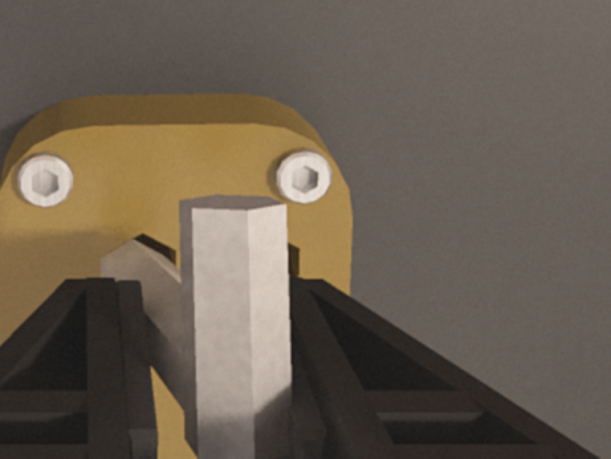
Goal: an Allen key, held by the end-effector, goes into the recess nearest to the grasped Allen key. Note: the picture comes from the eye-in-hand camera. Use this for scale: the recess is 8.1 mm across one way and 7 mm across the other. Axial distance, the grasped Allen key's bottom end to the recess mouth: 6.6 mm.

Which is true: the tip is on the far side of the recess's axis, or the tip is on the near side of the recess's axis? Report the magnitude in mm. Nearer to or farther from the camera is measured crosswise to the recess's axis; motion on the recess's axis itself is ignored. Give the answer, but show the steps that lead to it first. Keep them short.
Tip at (131, 275), recess at (142, 268)
Gap along the axis ≈ 6.6 mm
Pushed straight in, it lands at (129, 246)
Its miss has a component of 23.4 px to the near side
Scale that way ≈ 8.73 px/mm
Offset = 23.4 / 8.73 = 2.7 mm
Final answer: near side, 2.7 mm
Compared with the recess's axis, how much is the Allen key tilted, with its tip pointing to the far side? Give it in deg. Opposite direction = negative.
14
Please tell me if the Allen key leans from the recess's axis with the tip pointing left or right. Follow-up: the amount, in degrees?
left, 10 degrees
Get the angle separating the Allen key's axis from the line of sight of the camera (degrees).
16 degrees
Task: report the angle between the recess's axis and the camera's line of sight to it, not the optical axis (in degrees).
27 degrees
